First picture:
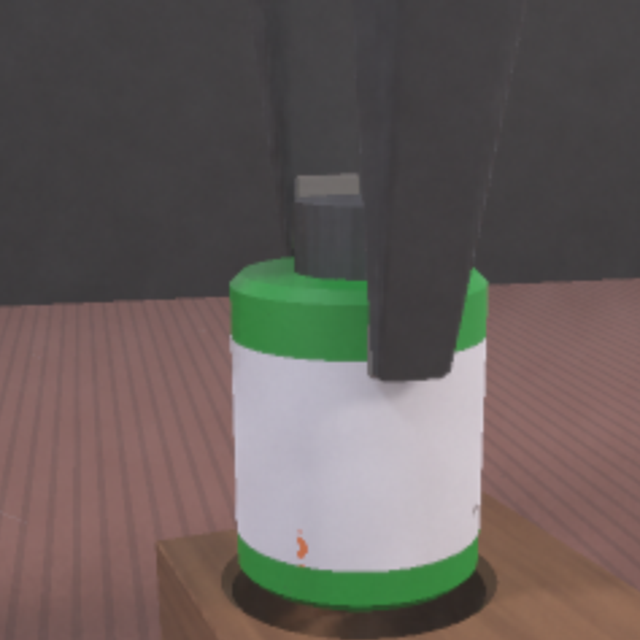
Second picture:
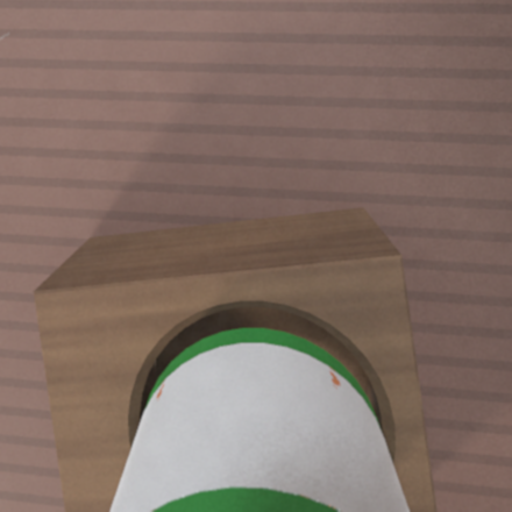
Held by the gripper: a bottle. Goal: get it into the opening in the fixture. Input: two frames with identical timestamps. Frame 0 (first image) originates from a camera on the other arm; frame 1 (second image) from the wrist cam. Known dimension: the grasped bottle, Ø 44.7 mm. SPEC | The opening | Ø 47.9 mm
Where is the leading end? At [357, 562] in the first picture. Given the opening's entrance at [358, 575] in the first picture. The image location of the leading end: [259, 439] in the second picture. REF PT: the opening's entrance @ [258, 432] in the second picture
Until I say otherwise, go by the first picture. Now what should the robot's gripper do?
It's lined up and straight, so slide it straight in.
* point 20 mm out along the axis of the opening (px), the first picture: [358, 475]
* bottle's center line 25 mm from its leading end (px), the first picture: [357, 436]
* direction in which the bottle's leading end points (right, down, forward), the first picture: [0.01, 0.95, 0.30]
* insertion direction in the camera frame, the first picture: [0.01, 0.96, 0.30]
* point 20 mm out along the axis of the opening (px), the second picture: [257, 508]
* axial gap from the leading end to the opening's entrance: 0.0024 m
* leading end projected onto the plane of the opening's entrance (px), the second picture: [259, 431]
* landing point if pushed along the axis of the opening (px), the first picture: [357, 574]
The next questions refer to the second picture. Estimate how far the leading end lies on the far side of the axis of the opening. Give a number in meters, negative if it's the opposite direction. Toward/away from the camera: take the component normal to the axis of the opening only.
-0.0002
